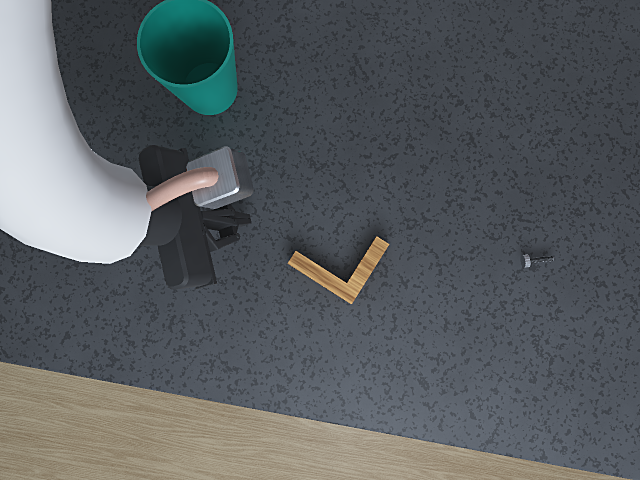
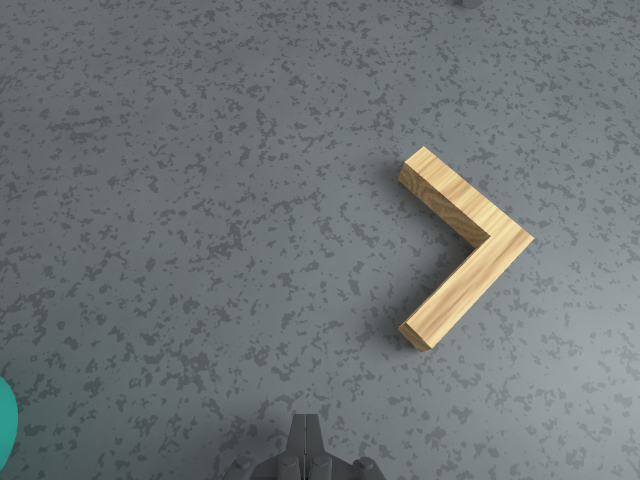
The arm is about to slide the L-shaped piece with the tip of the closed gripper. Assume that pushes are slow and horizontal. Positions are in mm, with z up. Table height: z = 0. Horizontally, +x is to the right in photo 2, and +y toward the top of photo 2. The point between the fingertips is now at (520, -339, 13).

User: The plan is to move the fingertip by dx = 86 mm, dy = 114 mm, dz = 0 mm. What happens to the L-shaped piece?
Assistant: It slides, and turns clockwise by about 10° (seen from above).

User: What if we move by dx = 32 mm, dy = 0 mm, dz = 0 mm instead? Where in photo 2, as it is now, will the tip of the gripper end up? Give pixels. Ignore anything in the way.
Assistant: (379, 432)

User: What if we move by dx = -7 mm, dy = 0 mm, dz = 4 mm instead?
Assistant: (288, 434)
